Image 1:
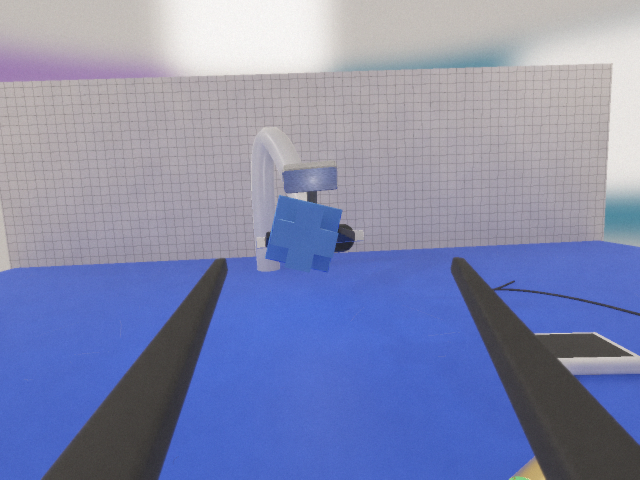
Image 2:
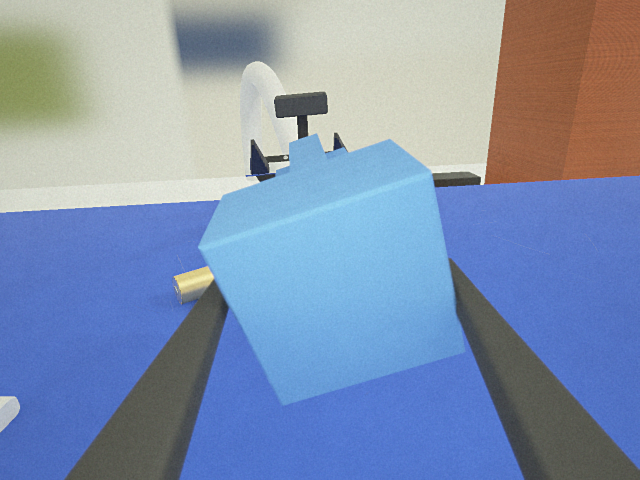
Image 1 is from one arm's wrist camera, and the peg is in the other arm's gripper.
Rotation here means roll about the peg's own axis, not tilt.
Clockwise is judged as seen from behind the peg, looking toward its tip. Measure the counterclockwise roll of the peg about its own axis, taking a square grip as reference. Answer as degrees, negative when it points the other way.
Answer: 17
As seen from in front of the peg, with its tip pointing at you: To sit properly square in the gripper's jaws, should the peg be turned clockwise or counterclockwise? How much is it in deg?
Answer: Counterclockwise, 17 deg
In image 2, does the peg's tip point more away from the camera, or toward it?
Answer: Away
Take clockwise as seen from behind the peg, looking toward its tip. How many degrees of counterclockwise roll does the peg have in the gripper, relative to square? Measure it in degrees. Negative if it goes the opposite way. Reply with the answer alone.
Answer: 17
